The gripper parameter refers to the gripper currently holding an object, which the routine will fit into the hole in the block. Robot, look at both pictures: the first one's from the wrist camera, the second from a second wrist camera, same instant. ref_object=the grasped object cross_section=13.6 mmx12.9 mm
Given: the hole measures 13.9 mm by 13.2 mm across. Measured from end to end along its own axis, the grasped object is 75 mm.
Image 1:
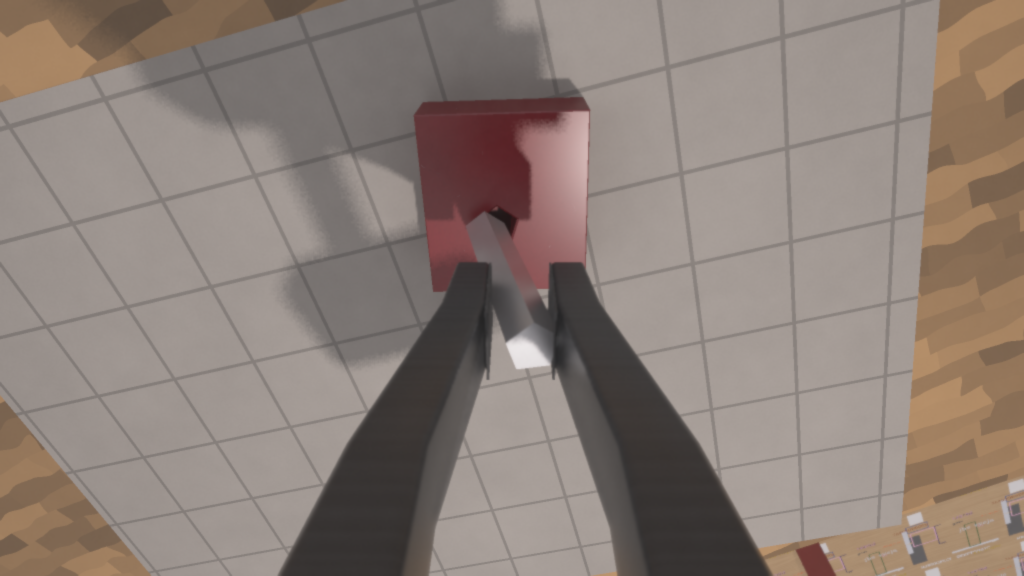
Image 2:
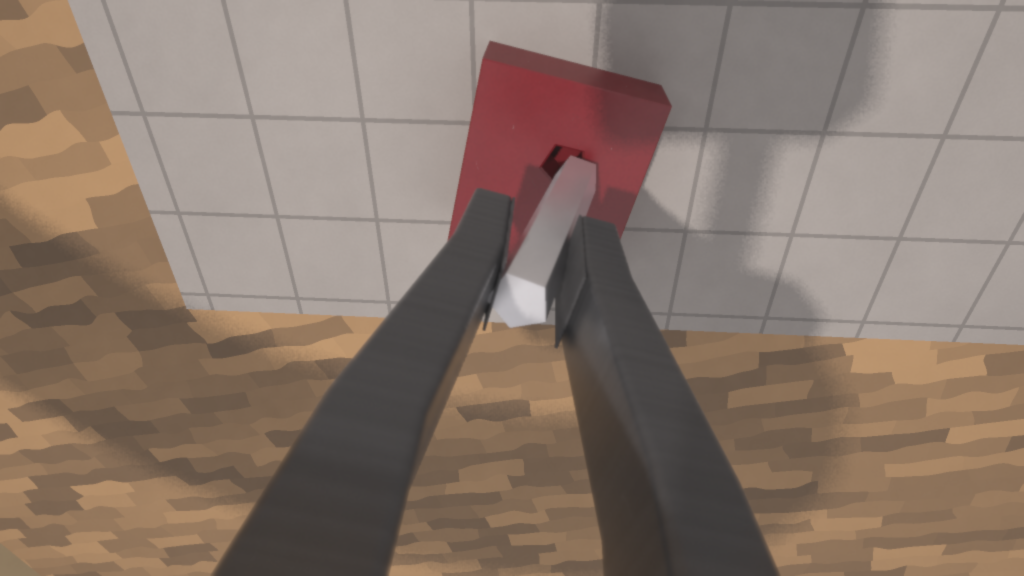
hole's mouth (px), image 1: [497, 226]
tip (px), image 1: [485, 230]
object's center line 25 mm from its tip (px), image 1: [497, 260]
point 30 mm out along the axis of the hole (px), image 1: [495, 262]
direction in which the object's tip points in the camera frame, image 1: [-0.20, -0.46, 0.86]
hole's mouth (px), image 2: [564, 166]
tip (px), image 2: [577, 176]
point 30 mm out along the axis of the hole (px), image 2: [565, 210]
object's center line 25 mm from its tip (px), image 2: [562, 208]
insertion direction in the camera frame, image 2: [0.06, -0.57, 0.82]
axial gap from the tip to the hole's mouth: 4 mm
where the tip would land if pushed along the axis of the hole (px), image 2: [577, 170]
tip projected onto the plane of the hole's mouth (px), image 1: [485, 225]
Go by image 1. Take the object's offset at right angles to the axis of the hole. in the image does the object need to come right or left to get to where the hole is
right
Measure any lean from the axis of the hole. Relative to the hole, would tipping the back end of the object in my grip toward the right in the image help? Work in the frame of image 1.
No
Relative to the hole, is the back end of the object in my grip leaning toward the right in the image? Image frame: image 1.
Yes
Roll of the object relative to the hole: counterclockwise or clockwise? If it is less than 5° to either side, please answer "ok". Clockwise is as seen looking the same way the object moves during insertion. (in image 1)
ok
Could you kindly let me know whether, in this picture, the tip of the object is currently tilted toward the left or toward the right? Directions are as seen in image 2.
The tip is tilted toward the right.
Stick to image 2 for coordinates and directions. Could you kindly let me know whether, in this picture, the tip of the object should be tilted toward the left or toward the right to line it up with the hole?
The tip should be tilted toward the left.
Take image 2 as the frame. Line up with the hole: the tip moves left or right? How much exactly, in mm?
4 mm left
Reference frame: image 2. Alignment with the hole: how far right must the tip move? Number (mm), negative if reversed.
-4
